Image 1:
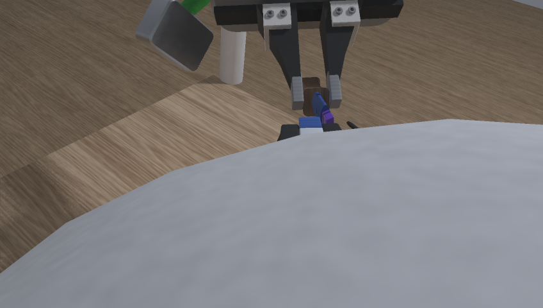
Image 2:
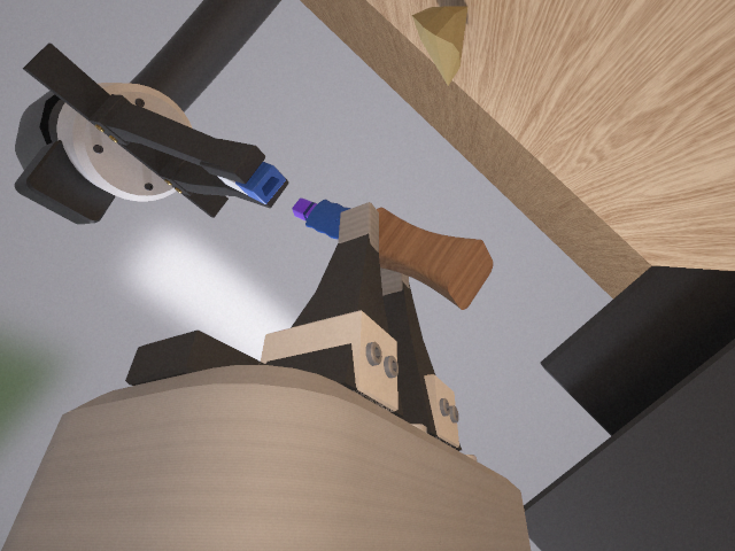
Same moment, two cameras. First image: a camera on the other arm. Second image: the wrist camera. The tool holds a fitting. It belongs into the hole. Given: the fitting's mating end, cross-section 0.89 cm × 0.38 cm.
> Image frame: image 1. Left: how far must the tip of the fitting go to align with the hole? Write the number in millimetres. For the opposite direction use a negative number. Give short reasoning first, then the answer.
Tip at (330, 126), hole at (309, 132)
Gap along the axis ≈ 10.2 mm
Pushed straight in, it lands at (332, 133)
Its miss has a component of 22.3 px right
Scale that way ≈ 2.26 px/mm
Offset = 22.3 / 2.26 = 9.9 mm
Answer: 9.9
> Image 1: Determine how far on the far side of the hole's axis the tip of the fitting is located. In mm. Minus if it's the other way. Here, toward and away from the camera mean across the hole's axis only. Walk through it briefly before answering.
Image 1: tip at (330, 126), hole at (309, 132)
Image 2: tip at (298, 205), hole at (269, 185)
Let g be the gap along the axis, d the offset away from image 1's camera, and s the offset to the right in image 1
s ≈ 9.9 mm
In image 1 it looks 1.5 mm out along the axis: 0.32 g - 0.94 d + 0.09 s = 1.5
In image 2 it looks 13.8 mm out along the axis: 0.55 g + 0.44 d + 0.71 s = 13.8
Solving: g = 10.1 mm, d = 2.8 mm
Answer: 2.8
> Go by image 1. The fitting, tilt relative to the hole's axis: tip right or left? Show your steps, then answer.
Tip at (330, 126)
50 mm back along its center line: (316, 102)
If it were straight, that would be at (321, 101)
The difference has a component of 6.0 px left
At about 1.68 px/mm, that's 6.0 / 1.68 = 3.6 mm
Its tail end leans asin(3.6 / 50) = 4° that way, so its tip points right
Answer: right
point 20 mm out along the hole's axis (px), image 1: (307, 119)
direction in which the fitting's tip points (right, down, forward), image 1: [0.02, 0.36, -0.93]
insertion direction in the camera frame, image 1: [-0.05, 0.37, -0.93]
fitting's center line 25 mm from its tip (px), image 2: (333, 219)
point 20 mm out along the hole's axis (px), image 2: (297, 197)
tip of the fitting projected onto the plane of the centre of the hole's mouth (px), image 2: (285, 199)
